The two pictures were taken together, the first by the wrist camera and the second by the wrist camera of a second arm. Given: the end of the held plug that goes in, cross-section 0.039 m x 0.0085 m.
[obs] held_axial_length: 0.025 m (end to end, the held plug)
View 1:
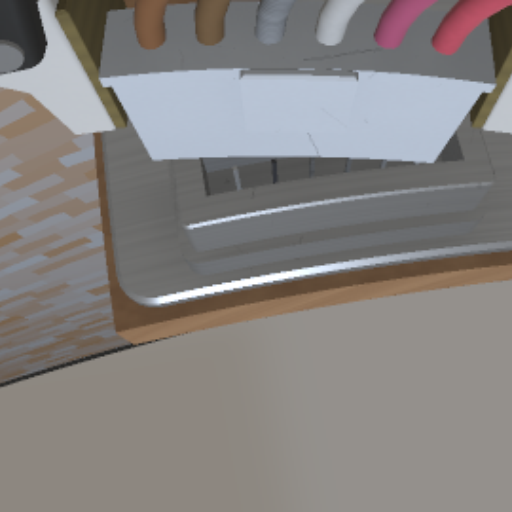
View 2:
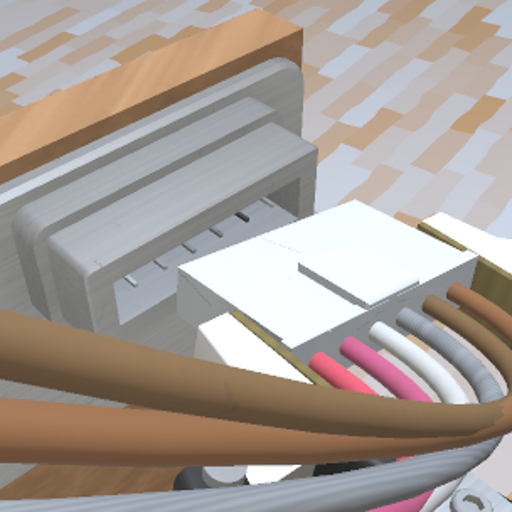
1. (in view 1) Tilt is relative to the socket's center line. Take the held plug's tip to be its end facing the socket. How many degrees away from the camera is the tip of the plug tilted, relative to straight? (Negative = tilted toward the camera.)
5°
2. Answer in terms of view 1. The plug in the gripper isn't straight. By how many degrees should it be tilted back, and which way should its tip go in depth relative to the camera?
5°, tip toward the camera
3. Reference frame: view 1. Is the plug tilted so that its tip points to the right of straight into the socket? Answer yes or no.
no
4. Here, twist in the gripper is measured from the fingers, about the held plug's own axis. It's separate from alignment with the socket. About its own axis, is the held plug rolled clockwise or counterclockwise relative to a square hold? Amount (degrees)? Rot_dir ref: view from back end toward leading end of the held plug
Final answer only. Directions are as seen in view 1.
0 degrees
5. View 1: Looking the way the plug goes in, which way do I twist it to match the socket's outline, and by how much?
Counterclockwise, 11°
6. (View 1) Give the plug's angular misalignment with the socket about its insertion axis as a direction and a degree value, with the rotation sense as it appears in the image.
clockwise 11 deg
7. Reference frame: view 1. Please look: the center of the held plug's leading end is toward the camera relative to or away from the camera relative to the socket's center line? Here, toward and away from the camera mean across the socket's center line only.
Toward
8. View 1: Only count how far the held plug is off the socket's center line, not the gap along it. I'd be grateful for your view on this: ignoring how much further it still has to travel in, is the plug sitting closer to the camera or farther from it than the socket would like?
closer
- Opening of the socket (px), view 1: (332, 147)
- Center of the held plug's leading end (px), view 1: (293, 130)
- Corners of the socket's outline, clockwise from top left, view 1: (197, 144), (449, 110), (464, 160), (206, 196)
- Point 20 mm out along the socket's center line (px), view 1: (341, 72)
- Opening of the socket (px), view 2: (214, 247)
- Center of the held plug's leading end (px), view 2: (270, 252)
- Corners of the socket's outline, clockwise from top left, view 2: (113, 283), (300, 176), (298, 218), (120, 325)
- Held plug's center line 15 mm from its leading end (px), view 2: (337, 292)
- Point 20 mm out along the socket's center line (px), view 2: (300, 311)
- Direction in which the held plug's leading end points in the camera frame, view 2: [-0.63, -0.44, 0.64]
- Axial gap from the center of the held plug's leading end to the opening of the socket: 7.2 mm
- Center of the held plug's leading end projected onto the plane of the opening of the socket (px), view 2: (240, 231)
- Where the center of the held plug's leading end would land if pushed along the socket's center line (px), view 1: (293, 153)
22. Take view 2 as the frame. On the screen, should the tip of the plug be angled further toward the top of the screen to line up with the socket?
Yes
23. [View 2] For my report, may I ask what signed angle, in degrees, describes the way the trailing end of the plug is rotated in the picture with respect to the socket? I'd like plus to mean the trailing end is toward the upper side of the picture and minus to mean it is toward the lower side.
+3°
